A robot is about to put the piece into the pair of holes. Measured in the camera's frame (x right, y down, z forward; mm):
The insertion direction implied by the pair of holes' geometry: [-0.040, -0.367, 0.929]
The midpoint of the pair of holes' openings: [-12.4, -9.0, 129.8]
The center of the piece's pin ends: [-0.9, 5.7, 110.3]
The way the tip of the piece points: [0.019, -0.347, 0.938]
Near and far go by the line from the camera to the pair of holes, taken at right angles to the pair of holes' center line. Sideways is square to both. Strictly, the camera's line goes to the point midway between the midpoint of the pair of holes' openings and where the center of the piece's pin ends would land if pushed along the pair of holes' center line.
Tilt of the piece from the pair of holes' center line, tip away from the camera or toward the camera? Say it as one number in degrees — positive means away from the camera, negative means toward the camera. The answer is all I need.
1.1

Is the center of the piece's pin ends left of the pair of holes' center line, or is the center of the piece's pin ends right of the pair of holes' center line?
right

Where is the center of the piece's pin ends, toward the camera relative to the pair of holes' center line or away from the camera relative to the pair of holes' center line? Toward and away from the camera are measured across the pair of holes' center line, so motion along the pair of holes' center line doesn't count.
away

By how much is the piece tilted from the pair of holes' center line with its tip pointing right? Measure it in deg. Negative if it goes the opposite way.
3.5
